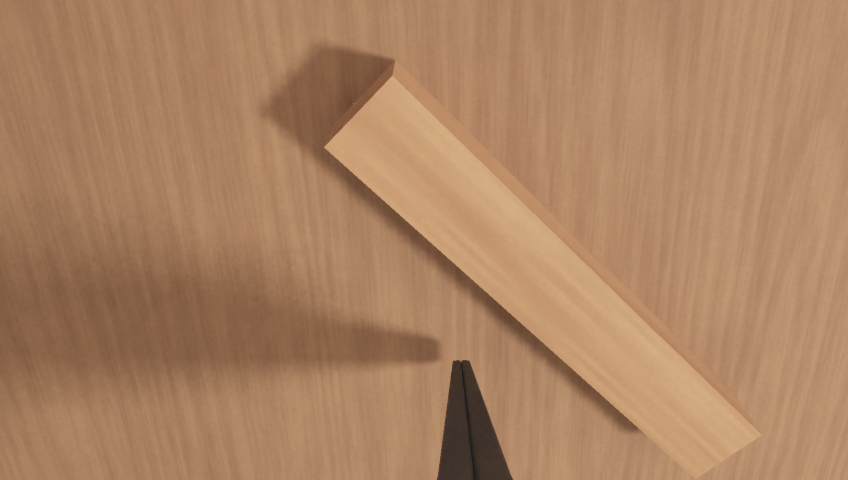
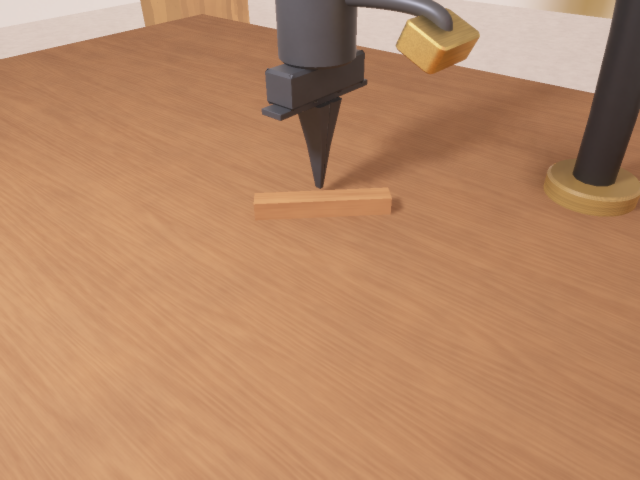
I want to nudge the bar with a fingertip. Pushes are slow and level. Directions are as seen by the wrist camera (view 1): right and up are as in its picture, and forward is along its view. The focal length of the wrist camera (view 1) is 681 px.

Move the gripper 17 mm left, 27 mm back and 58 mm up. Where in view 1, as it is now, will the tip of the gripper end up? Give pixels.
[394, 141]

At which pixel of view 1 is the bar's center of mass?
[558, 287]

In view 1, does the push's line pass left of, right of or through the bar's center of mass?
Left of it

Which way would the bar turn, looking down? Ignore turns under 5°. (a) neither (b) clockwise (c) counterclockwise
b

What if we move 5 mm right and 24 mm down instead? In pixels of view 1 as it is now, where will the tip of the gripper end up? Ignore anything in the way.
[479, 457]

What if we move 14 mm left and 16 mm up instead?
[408, 310]

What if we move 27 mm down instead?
[460, 468]
